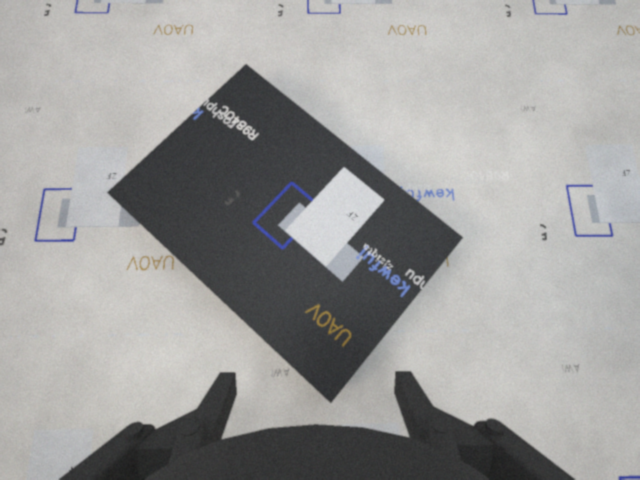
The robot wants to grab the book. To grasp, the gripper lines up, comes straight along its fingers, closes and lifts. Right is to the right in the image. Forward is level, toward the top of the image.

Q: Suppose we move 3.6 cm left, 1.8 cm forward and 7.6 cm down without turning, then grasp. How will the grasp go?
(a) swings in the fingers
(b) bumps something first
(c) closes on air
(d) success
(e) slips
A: b
